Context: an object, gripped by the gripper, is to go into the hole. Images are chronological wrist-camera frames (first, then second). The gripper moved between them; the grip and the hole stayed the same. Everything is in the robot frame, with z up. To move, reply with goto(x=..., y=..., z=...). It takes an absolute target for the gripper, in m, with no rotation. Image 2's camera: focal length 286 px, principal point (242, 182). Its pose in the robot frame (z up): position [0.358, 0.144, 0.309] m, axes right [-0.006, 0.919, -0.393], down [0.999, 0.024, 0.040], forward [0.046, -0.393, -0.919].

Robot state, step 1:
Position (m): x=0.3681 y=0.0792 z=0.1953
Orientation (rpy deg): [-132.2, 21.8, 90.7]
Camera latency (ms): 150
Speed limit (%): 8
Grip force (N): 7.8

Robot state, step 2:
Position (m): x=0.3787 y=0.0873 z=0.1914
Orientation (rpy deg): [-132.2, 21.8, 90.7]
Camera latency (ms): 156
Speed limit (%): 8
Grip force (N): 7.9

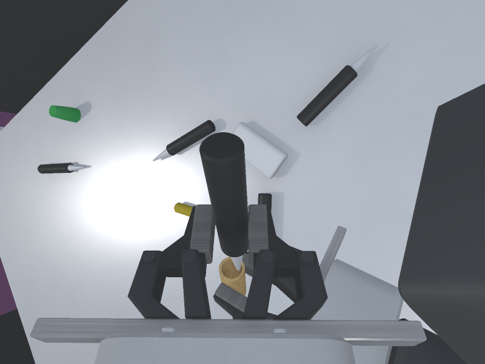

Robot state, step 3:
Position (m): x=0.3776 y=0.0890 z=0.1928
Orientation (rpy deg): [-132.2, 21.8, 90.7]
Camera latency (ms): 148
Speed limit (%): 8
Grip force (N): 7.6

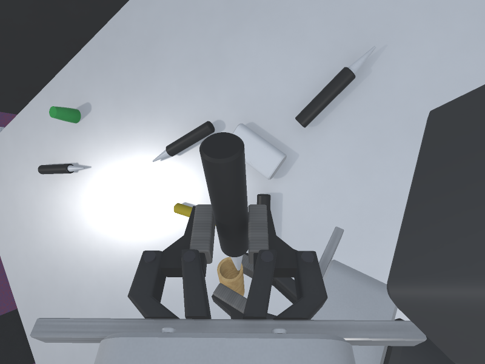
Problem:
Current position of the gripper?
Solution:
x=0.3776 y=0.0890 z=0.1928

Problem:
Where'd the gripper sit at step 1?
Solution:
x=0.3681 y=0.0792 z=0.1953
